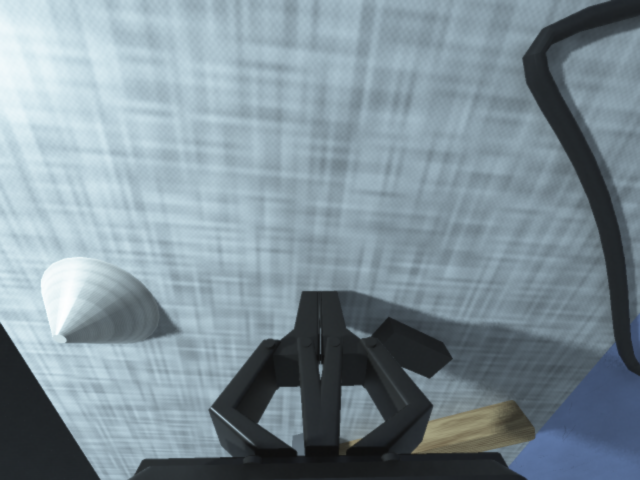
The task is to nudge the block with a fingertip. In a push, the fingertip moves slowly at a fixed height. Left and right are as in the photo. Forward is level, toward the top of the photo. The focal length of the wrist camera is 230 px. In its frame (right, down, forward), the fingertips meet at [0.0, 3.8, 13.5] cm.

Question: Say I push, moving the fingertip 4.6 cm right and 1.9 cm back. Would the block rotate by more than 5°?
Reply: Yes.
